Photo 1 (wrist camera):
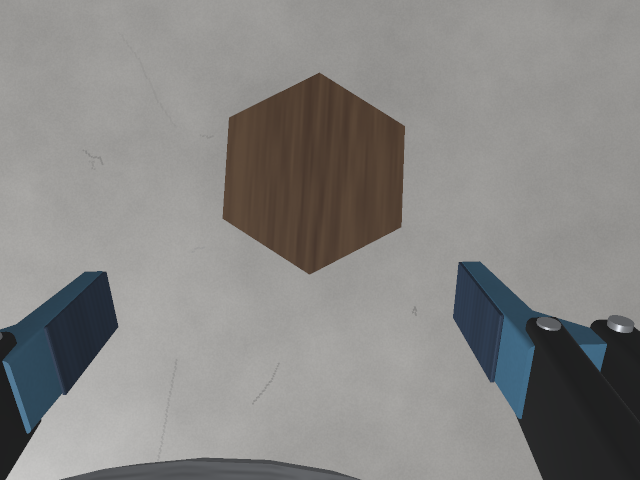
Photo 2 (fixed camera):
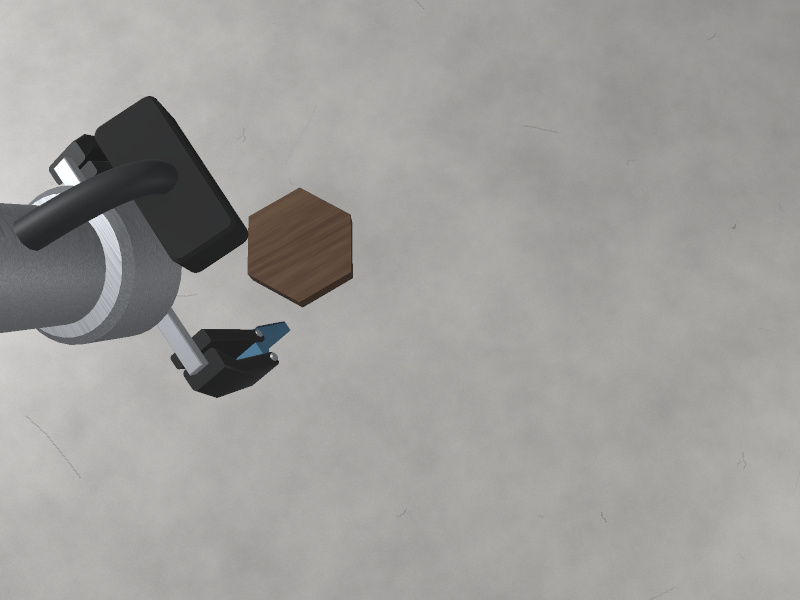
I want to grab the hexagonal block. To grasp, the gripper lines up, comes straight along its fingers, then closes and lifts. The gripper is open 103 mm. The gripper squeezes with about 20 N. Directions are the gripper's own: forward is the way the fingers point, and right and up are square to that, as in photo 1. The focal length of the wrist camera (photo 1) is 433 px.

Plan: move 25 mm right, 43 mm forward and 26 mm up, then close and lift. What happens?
It's held firmly, and lifts cleanly.

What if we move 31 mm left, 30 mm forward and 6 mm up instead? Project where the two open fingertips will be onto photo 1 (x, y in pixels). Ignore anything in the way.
(59, 245) and (346, 237)

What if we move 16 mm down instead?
(123, 345) and (450, 336)
